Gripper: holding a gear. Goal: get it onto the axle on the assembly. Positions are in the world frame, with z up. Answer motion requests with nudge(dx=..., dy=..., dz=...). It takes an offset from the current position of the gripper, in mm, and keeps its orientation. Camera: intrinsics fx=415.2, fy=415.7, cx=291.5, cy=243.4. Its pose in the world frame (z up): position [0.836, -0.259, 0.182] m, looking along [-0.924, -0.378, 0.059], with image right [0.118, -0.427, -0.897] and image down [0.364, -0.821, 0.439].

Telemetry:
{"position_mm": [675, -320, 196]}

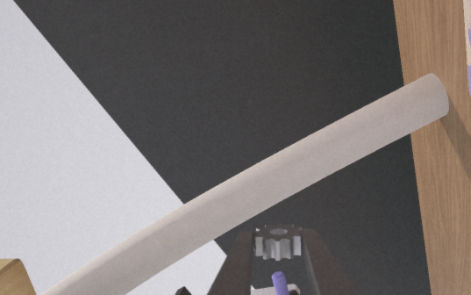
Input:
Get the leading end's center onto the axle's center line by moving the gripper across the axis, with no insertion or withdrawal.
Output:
nudge(dx=4, dy=1, dz=3)
